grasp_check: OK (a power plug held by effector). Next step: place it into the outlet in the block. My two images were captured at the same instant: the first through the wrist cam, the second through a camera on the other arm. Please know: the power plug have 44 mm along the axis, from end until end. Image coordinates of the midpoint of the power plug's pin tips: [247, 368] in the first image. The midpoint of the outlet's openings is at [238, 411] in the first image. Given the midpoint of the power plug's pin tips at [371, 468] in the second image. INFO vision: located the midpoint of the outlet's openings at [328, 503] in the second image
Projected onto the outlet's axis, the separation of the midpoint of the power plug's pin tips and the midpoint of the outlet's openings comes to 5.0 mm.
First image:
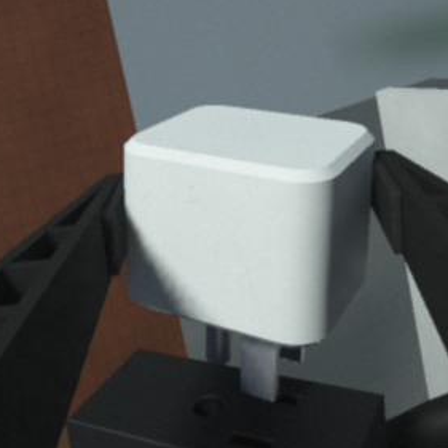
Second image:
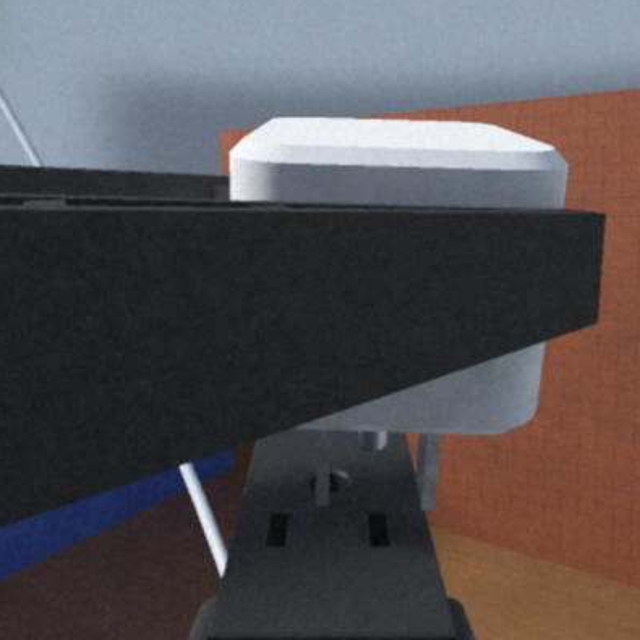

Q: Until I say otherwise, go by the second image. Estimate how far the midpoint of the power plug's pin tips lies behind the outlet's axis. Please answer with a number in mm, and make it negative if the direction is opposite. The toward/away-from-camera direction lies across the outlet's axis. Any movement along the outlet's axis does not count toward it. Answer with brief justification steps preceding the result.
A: The second image: tip at [371, 468], outlet at [328, 503]
The first image: tip at [247, 368], outlet at [238, 411]
Let g be the gap along the axis, d the offset away from the second image's camera, and s the offset to the right in the second image
s ≈ 5.8 mm
In the second image it looks 4.3 mm out along the axis: 0.85 g + 0.53 d - 0.02 s = 4.3
In the first image it looks 2.5 mm across the axis (right is positive): -0.87 d + 0.5 s = 2.5
Solving: g = 4.9 mm, d = 0.5 mm
Final answer: 0.5
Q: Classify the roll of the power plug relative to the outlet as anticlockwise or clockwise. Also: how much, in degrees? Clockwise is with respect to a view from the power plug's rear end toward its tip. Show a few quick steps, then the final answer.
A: Across its tip, its midline runs from [318, 466] to [425, 470]
Matched to the outlet, that would run from [318, 467] to [424, 470]
So it's rolled about 1° clockwise
Final answer: 1° clockwise
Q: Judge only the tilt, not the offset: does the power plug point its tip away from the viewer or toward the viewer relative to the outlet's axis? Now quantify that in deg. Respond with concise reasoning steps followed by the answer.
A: If it were straight, the power plug would be seen about 61° from end-on
It's seen about 55° from end-on
Its rear end leans 61 - 55 = 6° toward the viewer, so its tip points away from the viewer
Final answer: 6° away
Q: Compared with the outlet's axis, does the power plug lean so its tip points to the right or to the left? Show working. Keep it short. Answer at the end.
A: Tip at [371, 468]
30 mm back along its center line: [382, 253]
If it were straight, that would be at [374, 247]
The difference has a component of 7.6 px to the right
At about 8.18 px/mm, that's 7.6 / 8.18 = 0.9 mm
Its rear end leans asin(0.9 / 30) = 2° that way, so its tip points to the left
Final answer: left
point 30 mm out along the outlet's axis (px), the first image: [221, 253]
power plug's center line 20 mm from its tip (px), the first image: [249, 267]
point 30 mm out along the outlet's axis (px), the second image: [328, 286]
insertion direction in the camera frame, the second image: [0.00, 0.99, 0.17]
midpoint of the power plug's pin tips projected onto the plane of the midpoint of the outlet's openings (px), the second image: [371, 502]
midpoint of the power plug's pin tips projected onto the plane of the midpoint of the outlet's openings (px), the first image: [249, 392]
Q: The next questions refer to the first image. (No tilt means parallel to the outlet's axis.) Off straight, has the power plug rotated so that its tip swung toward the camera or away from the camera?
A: Away from the camera
